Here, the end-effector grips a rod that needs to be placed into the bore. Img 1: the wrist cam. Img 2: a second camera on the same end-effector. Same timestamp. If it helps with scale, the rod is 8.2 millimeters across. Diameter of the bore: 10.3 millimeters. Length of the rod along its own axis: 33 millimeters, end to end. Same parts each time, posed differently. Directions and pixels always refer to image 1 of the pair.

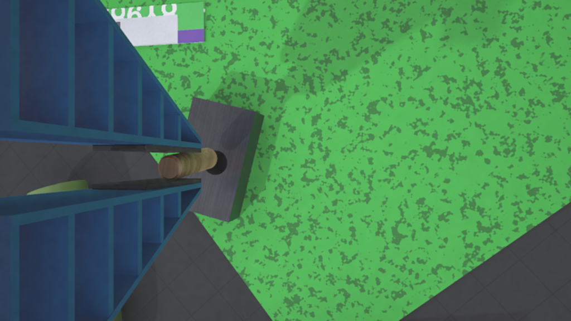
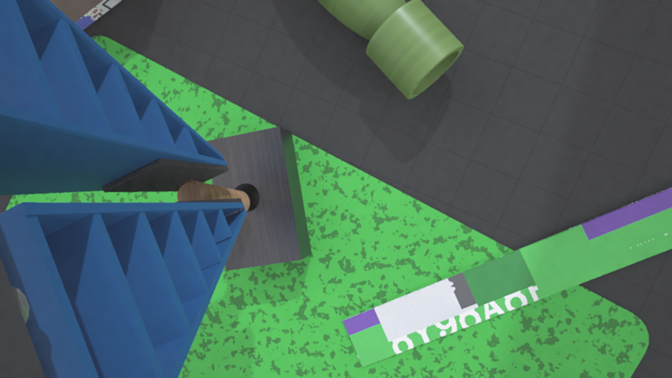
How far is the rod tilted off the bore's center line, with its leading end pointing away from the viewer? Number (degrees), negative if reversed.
-0.4
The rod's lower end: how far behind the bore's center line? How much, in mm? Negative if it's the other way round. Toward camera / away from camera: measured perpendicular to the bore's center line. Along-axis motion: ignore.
0.1

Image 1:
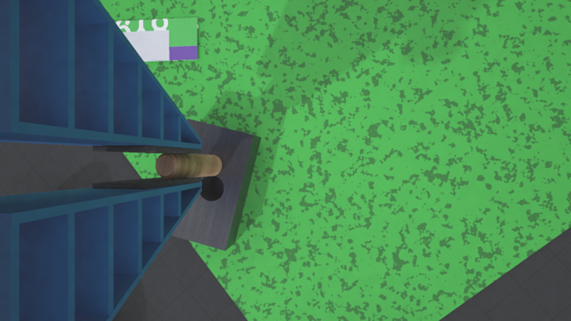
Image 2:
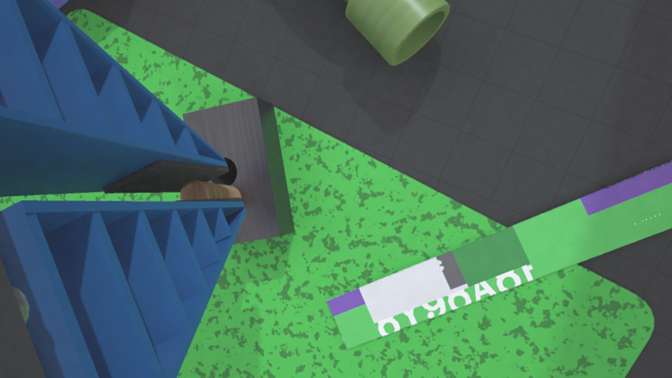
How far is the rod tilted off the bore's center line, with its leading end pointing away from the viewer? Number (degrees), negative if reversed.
-9.8
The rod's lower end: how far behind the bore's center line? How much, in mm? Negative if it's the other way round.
-2.2

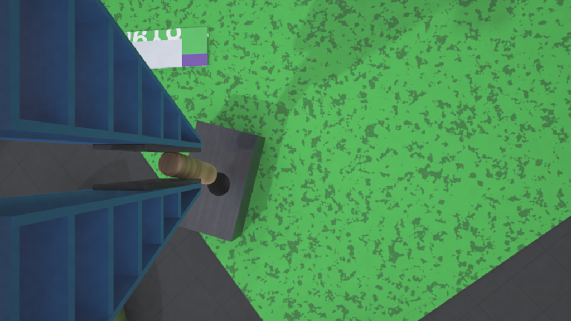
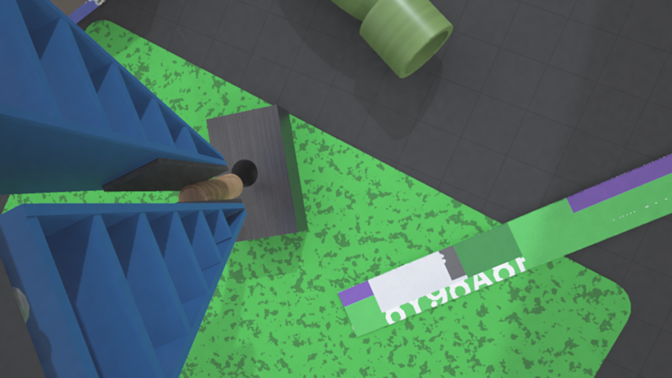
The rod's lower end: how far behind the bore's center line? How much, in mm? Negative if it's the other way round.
-1.4

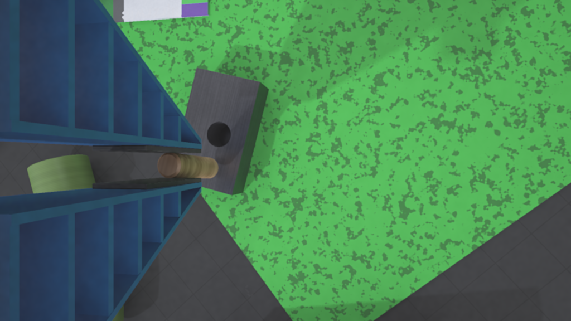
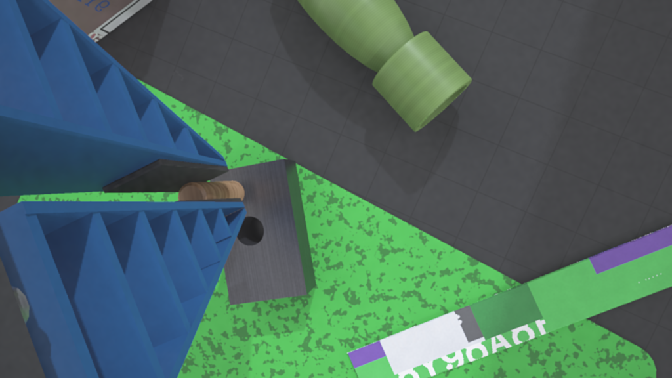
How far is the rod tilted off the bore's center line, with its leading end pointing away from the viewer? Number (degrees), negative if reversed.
-1.4
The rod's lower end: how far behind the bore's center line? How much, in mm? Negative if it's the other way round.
0.5

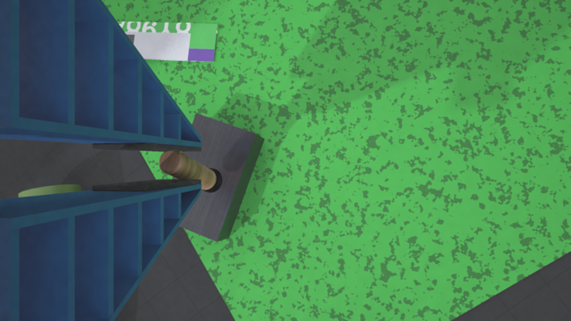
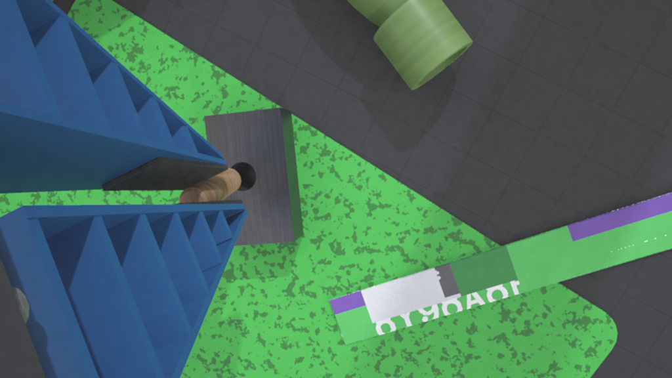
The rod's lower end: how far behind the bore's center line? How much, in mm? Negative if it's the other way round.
-1.5

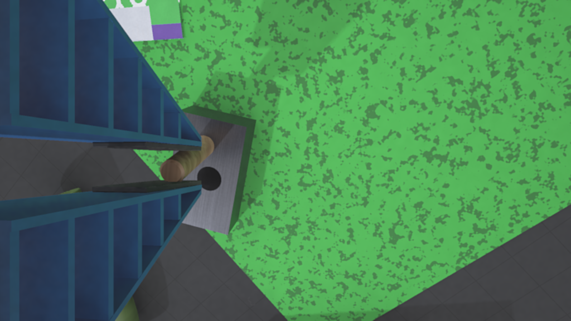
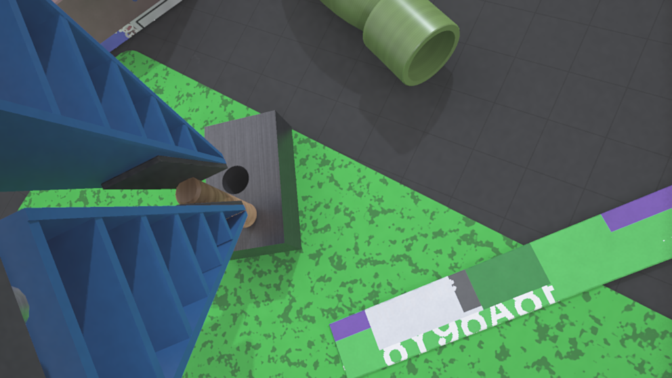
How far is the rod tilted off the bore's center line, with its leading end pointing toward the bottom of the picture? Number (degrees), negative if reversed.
-1.6
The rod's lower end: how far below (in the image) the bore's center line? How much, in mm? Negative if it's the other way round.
-13.9
